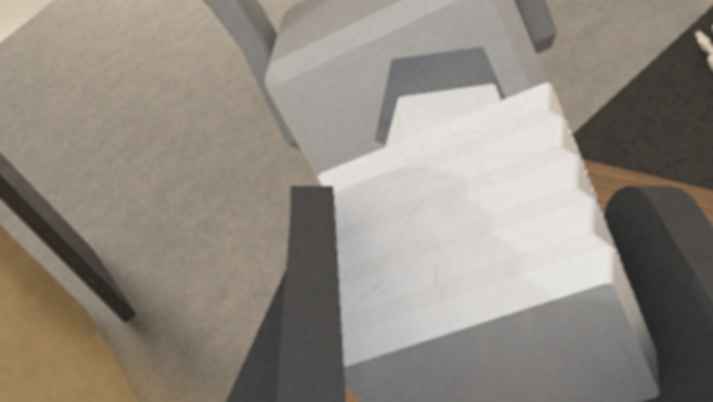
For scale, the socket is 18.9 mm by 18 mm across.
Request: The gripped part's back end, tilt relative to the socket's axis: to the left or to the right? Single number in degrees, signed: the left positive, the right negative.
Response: 0
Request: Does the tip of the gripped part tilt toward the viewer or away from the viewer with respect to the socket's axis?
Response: toward
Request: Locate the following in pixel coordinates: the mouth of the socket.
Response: x=442, y=110
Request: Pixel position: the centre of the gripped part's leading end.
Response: x=449, y=139
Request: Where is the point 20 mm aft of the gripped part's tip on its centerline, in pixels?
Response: x=473, y=256
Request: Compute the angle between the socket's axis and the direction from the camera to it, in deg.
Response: 23
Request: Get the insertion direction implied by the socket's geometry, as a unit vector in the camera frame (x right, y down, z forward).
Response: [0.07, -0.47, 0.88]
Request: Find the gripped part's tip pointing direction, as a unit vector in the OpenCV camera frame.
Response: [0.00, -0.66, 0.75]
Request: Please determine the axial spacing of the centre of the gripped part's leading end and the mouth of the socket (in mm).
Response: 9.8
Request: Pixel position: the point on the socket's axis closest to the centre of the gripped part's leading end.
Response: x=448, y=141
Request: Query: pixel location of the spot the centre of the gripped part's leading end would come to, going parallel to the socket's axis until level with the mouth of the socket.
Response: x=443, y=109
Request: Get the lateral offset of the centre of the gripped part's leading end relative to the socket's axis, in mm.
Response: 0.2
